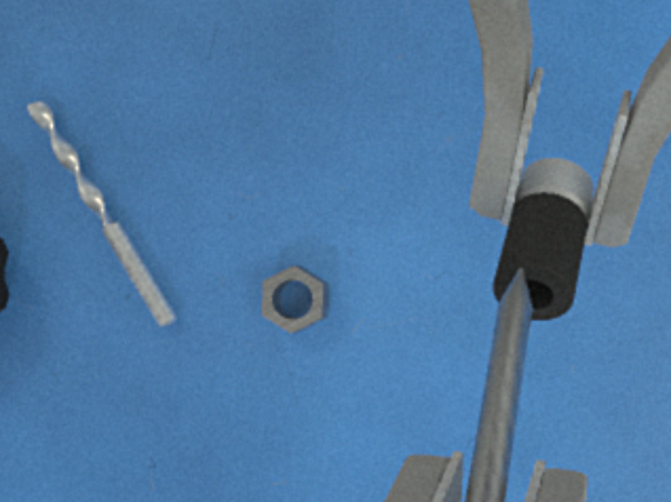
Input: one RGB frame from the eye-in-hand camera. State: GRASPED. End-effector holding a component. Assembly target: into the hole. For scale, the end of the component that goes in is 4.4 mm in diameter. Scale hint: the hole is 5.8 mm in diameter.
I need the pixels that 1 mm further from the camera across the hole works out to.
5.1
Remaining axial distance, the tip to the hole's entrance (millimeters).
0.8 mm
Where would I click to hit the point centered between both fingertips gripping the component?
(499, 479)
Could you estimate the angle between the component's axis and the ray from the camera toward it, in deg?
49 degrees
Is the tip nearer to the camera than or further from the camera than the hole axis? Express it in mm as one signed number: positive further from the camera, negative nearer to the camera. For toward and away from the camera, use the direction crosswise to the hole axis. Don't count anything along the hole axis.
-5.0
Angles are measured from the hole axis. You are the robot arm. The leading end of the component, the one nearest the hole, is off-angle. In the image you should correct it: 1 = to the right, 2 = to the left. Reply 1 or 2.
1
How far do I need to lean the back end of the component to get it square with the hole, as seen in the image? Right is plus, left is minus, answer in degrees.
-3°
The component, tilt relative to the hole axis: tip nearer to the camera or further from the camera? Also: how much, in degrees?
Nearer, 4 degrees
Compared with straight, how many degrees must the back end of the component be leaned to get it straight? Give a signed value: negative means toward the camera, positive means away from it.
-4°
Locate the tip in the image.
(521, 269)
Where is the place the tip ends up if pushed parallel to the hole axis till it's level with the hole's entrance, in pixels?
(522, 265)
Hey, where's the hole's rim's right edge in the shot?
(553, 299)
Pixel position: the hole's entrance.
(533, 294)
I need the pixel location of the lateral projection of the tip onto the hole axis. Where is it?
(532, 298)
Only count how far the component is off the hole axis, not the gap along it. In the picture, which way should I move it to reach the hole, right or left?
right
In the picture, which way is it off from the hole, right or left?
left
